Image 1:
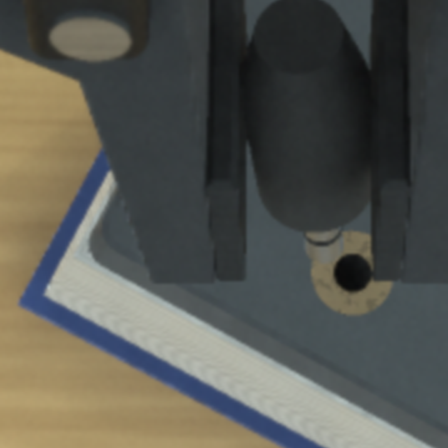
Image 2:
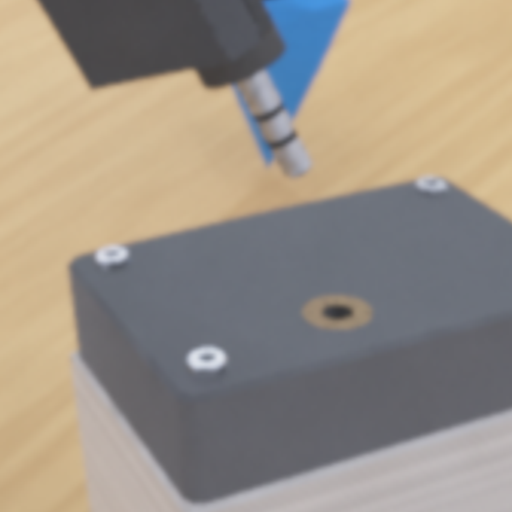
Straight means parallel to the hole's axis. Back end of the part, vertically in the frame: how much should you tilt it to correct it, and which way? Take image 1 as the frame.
18°, down

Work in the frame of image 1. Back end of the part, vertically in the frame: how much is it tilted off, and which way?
18°, up

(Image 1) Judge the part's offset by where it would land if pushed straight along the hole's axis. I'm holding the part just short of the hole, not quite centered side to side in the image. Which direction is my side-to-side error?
Leftward.

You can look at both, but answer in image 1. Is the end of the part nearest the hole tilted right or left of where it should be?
right

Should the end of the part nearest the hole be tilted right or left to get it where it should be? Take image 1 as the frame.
left

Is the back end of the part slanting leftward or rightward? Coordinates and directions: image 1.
It slants leftward.
